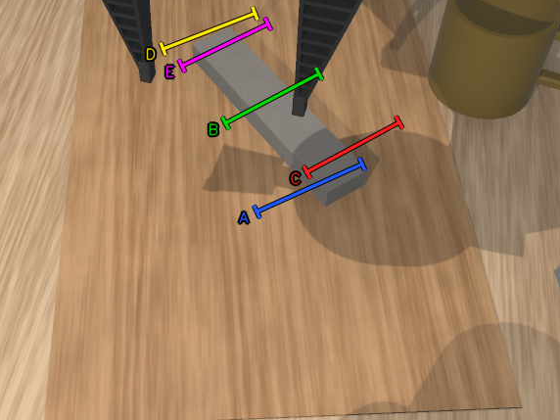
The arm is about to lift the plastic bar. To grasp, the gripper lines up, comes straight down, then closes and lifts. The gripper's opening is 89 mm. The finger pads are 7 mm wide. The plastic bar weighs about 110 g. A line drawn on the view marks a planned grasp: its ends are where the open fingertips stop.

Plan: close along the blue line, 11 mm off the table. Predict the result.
It's held firmly, and lifts cleanly.
